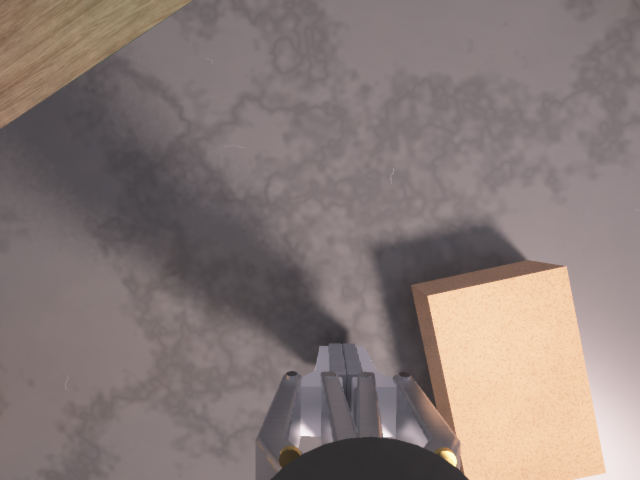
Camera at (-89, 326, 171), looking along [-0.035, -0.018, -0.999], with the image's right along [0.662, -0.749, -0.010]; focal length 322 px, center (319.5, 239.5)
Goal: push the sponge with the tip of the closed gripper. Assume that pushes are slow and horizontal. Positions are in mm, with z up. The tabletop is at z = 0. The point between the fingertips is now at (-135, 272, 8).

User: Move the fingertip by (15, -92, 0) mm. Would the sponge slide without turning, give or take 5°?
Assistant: No
